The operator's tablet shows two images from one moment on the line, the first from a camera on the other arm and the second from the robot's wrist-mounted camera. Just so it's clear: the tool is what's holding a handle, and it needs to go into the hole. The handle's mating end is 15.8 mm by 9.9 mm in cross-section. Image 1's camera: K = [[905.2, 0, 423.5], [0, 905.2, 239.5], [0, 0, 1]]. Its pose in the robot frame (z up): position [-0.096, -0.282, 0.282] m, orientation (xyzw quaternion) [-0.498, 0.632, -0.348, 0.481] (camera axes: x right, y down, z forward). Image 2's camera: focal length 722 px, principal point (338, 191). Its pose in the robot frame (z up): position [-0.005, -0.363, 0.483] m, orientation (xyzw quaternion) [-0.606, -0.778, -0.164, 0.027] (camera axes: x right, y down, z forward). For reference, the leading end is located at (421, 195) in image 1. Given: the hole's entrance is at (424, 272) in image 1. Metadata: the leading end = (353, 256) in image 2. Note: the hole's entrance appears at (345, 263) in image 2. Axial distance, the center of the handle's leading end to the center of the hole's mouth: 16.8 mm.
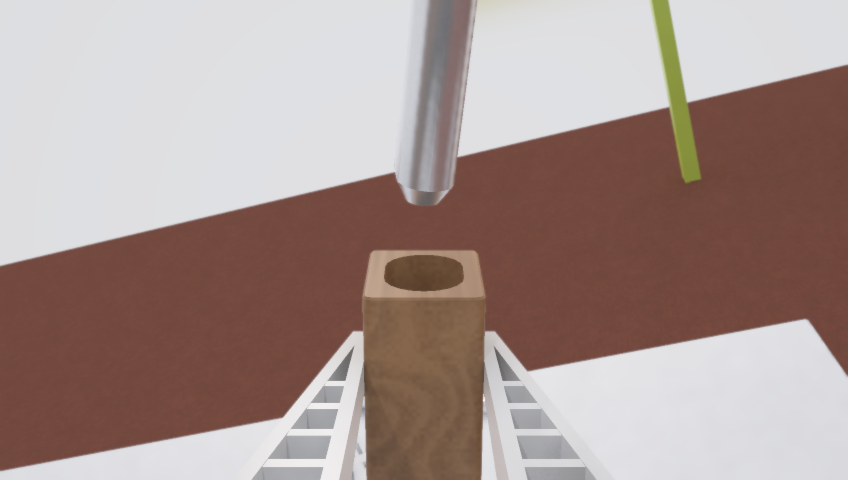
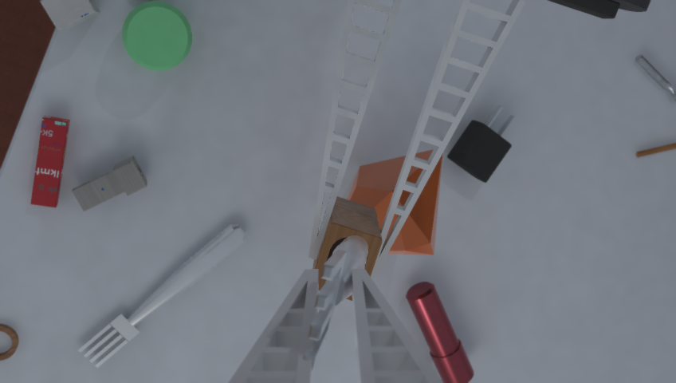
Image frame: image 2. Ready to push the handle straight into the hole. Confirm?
No. Swing the handle's rear end 3.1° right and 9.9° down in the image, pivoting on its leading end. Turn it 5.9° clockwise, as seen from its rear end. Shift the handle 2.7 mm left and 7.0 mm down in the image. Then push it straight in.
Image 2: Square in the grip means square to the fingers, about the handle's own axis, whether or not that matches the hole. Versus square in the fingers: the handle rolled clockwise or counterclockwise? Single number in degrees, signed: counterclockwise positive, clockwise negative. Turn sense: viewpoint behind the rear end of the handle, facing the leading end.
-12.4
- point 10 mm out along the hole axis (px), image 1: (424, 220)
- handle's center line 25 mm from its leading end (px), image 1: (437, 53)
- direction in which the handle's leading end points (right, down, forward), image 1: [-0.10, 0.90, 0.43]
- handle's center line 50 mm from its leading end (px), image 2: (345, 269)
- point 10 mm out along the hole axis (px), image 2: (345, 270)
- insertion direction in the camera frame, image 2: [0.01, -0.16, 0.99]
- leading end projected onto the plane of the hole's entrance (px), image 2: (353, 245)
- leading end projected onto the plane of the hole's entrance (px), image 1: (421, 285)
